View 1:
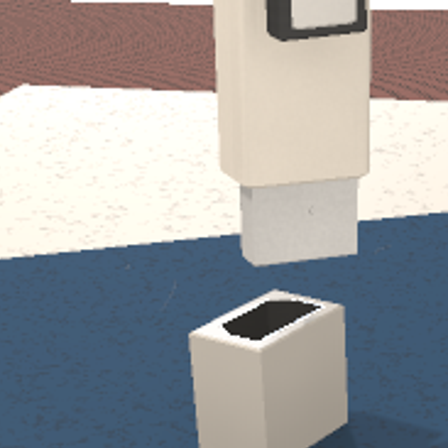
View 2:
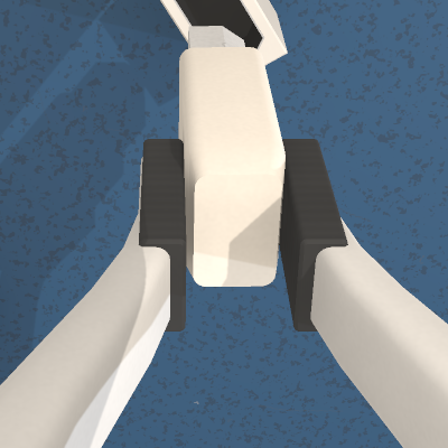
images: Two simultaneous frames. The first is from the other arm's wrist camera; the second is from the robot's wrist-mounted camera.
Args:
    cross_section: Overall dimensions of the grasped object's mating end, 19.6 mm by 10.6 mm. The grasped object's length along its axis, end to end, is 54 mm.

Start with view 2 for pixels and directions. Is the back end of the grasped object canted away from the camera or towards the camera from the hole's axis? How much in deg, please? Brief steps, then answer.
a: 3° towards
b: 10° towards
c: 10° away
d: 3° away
If it were straight, the grasped object would be seen about 23° from end-on
It's seen about 26° from end-on
Its back end leans 26 - 23 = 3° away from the camera, so its leading end points towards the camera
Final answer: d

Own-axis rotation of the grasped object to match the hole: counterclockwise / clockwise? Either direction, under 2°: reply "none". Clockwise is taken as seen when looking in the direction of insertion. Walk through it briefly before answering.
Across its leading end, its midline runs from x=187, y=72 to x=242, y=72
Matched to the hole, that would run from x=191, y=85 to x=238, y=59
So it's rolled about 32° clockwise
Final answer: Counterclockwise

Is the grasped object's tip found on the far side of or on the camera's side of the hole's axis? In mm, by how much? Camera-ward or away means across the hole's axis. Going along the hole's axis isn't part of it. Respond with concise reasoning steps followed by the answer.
View 2: leading end at x=215, y=72, hole at x=222, y=23
View 1: leading end at x=295, y=252, hole at x=267, y=318
Let g be the gap along the axis, d the offset away from view 2's camera, and s the offset to the right in view 2
s ≈ -2.6 mm
In view 2 it looks 9.0 mm out along the axis: 0.35 g + 0.94 d + 0.02 s = 9.0
In view 1 it looks 11.3 mm out along the axis: 0.93 g + 0.16 d + 0.32 s = 11.3
Solving: g = 12.2 mm, d = 5.1 mm
Final answer: 5.1 mm to the far side

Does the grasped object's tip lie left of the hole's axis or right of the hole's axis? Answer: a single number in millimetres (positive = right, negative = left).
-2.6

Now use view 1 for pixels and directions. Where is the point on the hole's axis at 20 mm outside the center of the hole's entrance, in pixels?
x=260, y=210

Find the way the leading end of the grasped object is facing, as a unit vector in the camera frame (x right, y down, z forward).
[-0.01, 0.87, 0.49]

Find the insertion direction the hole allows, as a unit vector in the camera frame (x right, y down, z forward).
[0.03, 0.85, 0.52]

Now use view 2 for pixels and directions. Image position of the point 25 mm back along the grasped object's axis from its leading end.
x=223, y=135

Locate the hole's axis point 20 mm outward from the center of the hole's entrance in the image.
x=227, y=62

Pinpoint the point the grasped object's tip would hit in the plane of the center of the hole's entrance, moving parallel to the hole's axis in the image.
x=212, y=49

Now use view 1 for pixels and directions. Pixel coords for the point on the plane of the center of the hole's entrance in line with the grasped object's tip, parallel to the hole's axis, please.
x=298, y=316
